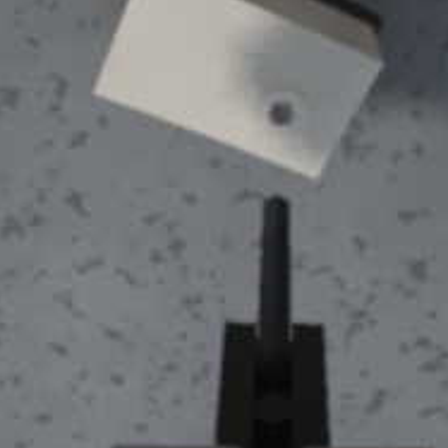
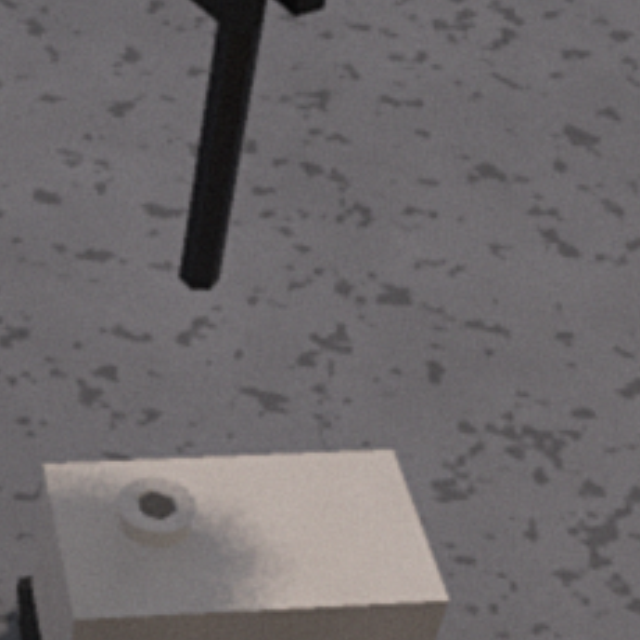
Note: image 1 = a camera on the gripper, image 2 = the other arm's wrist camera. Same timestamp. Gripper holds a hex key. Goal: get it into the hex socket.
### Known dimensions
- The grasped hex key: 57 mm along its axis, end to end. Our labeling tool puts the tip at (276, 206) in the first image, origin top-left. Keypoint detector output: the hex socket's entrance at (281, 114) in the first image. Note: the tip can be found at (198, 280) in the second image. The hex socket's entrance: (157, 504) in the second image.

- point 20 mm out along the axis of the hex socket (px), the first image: (281, 153)
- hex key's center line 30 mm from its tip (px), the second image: (230, 83)
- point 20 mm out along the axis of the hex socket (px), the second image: (172, 404)
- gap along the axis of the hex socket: 42.0 mm
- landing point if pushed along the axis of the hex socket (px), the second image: (162, 504)
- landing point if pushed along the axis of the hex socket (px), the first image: (278, 112)

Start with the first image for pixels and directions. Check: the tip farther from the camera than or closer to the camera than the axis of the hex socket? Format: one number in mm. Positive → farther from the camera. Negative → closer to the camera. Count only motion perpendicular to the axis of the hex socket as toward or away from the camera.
-0.4

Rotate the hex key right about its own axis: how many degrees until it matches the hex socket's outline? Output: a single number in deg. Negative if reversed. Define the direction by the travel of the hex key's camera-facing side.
+24

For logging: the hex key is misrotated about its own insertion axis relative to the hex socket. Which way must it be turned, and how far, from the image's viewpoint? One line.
clockwise 24 degrees

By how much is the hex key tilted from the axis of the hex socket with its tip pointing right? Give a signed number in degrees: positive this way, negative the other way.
0

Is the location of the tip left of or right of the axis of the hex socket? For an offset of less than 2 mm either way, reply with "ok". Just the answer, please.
ok
